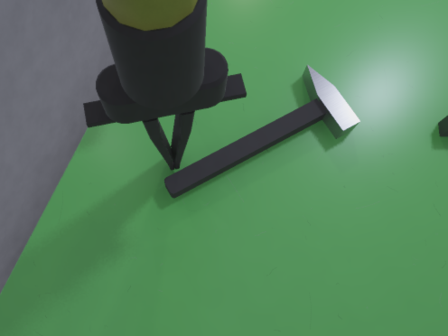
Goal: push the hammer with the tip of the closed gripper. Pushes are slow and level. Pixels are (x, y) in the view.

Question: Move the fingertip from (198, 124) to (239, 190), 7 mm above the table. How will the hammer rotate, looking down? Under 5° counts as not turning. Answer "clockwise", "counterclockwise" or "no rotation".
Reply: counterclockwise

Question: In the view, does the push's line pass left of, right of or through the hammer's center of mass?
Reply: Left of it

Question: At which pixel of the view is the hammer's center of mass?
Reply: (319, 111)
